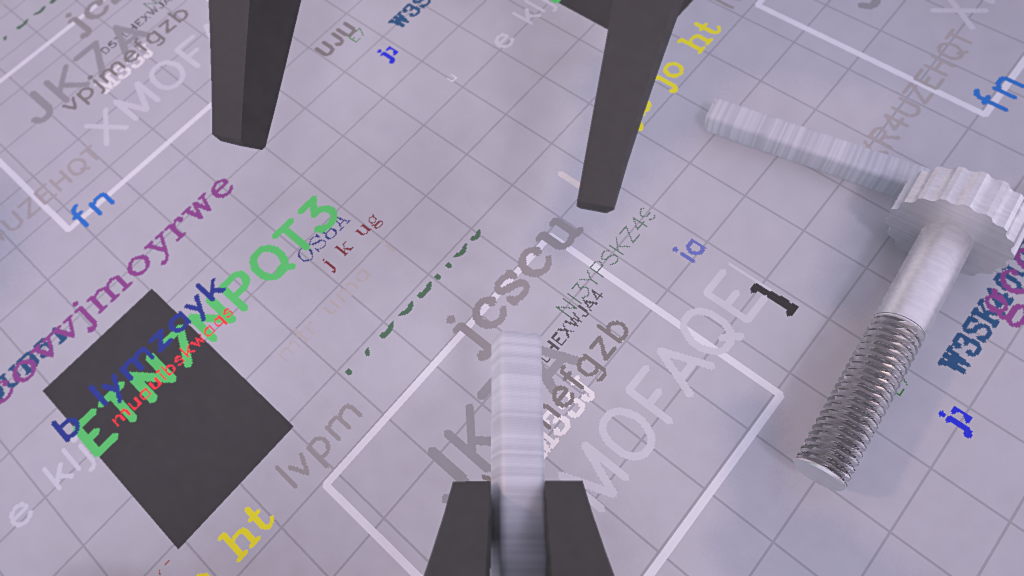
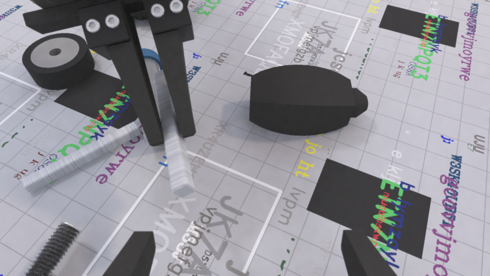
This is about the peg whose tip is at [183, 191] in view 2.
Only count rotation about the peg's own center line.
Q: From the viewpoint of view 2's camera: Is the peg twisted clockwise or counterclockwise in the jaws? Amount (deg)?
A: counterclockwise, 17 degrees
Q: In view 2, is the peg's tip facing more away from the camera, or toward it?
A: toward
